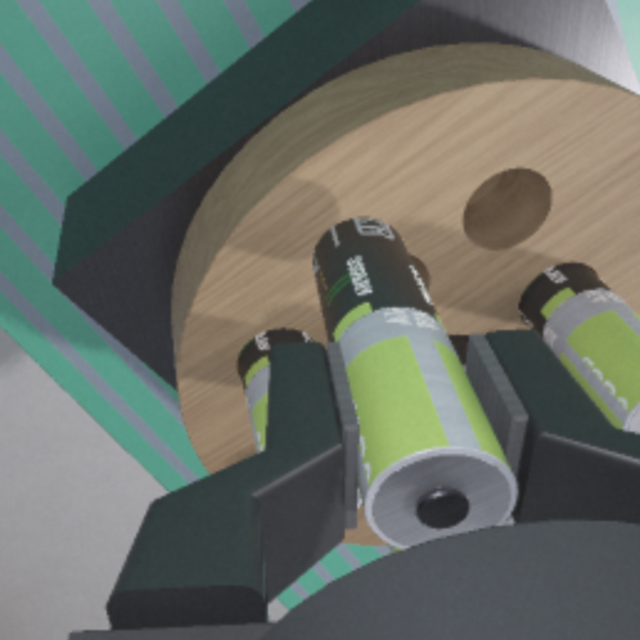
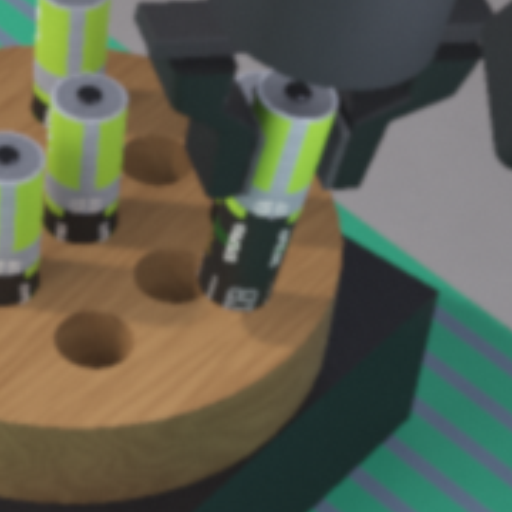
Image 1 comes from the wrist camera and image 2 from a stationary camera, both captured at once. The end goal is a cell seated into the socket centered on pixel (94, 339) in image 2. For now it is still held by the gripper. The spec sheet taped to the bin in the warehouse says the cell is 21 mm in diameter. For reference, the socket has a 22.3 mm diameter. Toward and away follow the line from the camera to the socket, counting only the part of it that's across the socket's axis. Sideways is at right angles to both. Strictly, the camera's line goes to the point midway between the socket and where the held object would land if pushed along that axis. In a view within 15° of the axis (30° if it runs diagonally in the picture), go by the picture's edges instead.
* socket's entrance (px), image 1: (507,210)
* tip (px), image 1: (358,258)
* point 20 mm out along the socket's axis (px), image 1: (549,252)
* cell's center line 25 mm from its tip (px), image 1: (379,320)
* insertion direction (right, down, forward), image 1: [-0.13, -0.53, 0.84]
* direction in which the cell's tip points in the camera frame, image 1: [0.00, -0.51, 0.86]
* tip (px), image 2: (234,284)
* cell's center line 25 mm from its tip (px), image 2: (255,219)
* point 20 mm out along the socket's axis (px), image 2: (98,287)
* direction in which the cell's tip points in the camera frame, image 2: [-0.16, 0.66, 0.73]
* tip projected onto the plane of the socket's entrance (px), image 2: (230,312)
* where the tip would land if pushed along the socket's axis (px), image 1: (345,235)

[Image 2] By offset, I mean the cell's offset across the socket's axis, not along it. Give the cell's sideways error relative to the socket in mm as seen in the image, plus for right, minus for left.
+36.4 mm

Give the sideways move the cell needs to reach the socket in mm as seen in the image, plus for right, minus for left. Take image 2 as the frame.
-36.4 mm

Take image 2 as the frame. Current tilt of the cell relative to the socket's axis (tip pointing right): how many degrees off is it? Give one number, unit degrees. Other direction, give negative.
-7

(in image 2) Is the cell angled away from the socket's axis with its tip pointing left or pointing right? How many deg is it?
left, 7 degrees

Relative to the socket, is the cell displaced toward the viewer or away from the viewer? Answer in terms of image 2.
Away from the viewer
